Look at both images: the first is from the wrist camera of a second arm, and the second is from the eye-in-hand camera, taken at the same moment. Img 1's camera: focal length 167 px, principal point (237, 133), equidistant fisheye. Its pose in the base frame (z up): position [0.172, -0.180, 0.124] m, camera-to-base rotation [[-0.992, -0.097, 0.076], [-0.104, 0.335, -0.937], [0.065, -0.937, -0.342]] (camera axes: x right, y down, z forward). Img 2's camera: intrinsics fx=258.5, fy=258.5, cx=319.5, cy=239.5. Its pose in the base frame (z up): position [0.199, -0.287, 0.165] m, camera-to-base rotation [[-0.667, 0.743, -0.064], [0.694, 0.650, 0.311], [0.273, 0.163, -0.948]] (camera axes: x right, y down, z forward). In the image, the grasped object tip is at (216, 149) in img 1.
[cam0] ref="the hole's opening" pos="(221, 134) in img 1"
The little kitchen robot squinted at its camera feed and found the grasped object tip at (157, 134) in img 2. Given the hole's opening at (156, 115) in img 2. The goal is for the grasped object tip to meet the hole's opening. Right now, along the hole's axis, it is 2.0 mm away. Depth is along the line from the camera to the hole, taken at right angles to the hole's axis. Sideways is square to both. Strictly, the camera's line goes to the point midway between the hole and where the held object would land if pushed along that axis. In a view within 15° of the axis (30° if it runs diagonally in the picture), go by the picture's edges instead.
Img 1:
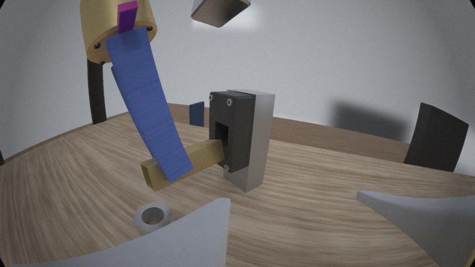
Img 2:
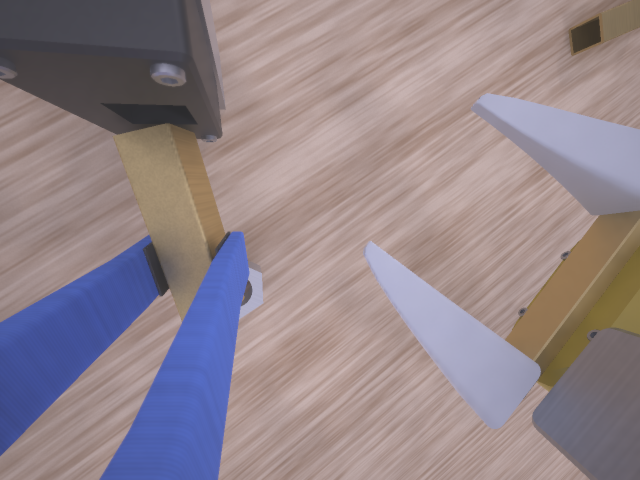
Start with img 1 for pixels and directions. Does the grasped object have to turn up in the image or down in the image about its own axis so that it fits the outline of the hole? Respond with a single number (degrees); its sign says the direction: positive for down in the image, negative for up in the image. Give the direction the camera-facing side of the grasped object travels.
16

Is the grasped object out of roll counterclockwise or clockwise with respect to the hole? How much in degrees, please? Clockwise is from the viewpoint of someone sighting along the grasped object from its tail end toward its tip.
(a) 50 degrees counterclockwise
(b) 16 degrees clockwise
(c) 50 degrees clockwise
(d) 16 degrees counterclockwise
d

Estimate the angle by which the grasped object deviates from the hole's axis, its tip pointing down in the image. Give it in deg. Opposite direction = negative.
-4

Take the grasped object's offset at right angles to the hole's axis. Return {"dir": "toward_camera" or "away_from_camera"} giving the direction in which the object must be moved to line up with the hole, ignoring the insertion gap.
{"dir": "toward_camera"}

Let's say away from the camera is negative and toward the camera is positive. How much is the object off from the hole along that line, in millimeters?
-12 mm

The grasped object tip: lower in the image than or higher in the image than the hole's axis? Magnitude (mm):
lower, 13 mm

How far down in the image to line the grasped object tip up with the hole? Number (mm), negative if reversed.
-13

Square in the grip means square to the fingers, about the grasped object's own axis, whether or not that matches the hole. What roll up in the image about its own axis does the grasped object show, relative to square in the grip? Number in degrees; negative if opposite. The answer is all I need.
0

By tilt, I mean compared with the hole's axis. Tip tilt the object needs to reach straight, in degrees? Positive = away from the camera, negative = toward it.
-8°

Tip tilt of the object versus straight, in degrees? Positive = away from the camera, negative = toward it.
+8°
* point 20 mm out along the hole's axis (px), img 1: (202, 138)
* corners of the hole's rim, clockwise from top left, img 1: (215, 121), (228, 126), (227, 148), (214, 140)
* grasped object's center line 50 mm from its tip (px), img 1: (171, 166)
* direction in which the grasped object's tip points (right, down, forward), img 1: [0.64, -0.23, 0.74]
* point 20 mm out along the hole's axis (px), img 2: (167, 181)
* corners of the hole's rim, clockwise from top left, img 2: (99, 103), (185, 105), (198, 124), (132, 123)
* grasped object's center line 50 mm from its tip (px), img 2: (200, 261)
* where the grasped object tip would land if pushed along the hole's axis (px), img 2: (156, 128)
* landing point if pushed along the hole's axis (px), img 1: (217, 148)
